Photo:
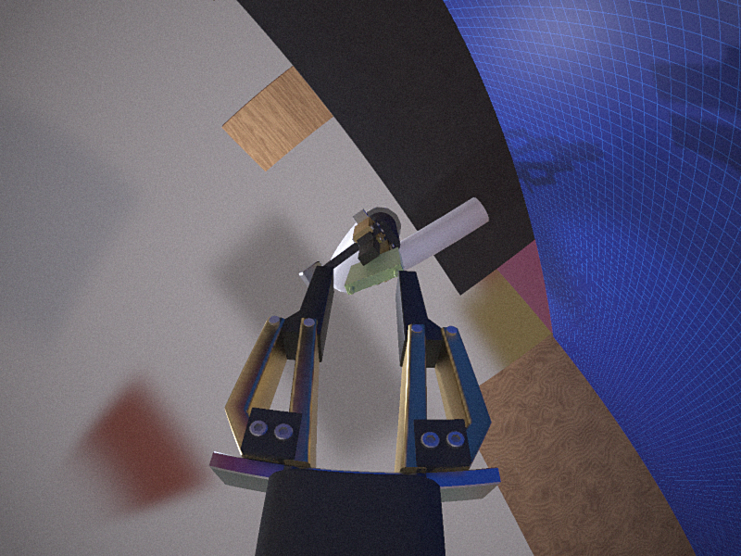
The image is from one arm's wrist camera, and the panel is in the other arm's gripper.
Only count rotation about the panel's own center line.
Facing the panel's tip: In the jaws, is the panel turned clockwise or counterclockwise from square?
Clockwise
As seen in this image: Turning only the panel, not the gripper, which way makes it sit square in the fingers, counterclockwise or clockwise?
Counterclockwise
